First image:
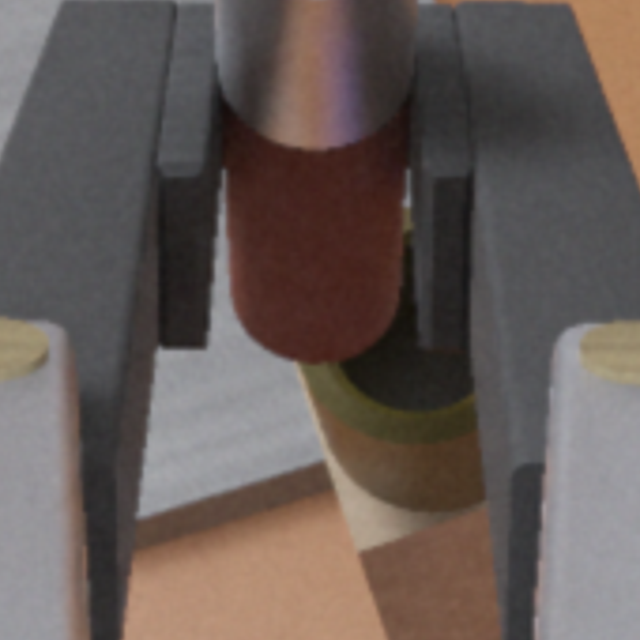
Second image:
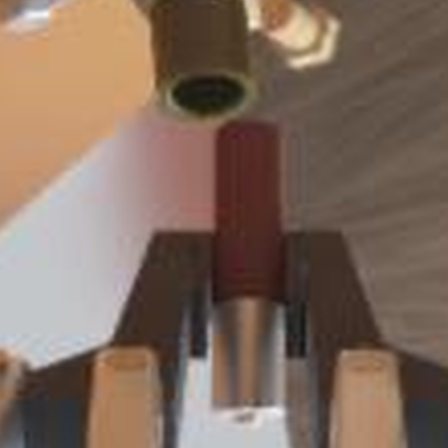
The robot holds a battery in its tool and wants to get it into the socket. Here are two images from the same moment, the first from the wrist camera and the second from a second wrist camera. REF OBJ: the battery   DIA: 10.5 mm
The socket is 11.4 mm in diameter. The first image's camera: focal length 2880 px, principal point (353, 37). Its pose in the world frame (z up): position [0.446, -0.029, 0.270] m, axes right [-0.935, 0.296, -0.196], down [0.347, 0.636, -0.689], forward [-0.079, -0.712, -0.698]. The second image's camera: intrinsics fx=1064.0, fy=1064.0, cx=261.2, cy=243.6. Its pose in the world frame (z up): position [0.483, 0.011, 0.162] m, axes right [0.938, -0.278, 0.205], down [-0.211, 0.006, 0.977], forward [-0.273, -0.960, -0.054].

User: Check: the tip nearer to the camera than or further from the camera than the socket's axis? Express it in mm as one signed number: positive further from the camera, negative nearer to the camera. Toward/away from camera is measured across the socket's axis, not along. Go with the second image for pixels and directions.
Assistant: +0.3
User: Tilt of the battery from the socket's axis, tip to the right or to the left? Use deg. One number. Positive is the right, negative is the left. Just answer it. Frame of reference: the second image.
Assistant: +6
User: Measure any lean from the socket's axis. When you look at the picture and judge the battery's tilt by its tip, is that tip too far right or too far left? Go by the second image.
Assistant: The tip is too far right.
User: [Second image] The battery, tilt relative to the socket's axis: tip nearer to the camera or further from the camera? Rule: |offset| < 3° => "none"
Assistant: nearer
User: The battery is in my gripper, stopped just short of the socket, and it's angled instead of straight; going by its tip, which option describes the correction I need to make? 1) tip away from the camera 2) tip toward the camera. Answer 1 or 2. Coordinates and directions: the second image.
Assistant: 1
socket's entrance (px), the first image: (417, 323)
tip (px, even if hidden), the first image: (314, 289)
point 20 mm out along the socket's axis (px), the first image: (391, 209)
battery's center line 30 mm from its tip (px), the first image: (316, 45)
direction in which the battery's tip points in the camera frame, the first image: [-0.01, 0.50, 0.86]
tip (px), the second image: (248, 131)
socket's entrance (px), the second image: (206, 96)
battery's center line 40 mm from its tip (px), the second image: (246, 387)
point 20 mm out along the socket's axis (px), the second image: (218, 210)
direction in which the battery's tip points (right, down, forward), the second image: [0.00, -0.95, 0.30]
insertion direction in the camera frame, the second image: [-0.11, -0.91, 0.39]
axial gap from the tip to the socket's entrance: 6.9 mm
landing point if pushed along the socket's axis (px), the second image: (243, 93)
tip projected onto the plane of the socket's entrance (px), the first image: (326, 325)
